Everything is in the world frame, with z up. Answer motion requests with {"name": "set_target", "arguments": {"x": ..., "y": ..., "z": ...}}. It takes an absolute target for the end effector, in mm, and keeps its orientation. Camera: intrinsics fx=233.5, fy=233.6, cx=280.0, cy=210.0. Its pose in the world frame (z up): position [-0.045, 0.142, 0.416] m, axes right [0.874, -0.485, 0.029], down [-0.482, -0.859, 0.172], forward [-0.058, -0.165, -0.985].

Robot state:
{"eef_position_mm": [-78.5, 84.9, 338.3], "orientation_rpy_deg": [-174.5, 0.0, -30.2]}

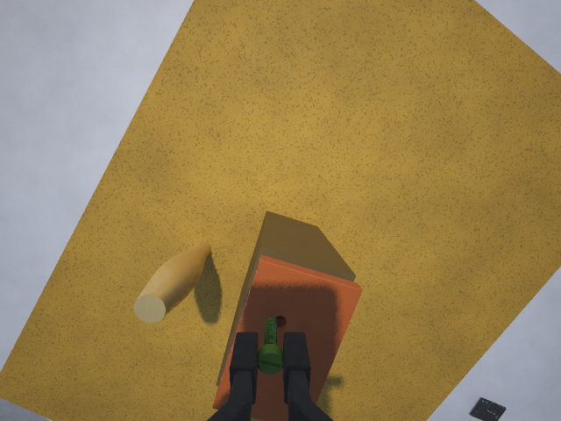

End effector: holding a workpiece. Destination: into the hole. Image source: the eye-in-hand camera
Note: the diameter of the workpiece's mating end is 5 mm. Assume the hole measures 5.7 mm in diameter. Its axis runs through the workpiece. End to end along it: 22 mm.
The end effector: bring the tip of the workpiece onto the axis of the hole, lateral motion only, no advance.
{"name": "set_target", "arguments": {"x": -76.1, "y": 81.0, "z": 338.3}}
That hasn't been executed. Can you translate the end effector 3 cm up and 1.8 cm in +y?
{"name": "set_target", "arguments": {"x": -78.5, "y": 102.9, "z": 368.3}}
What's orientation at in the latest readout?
[-174.5, 0.0, -30.2]
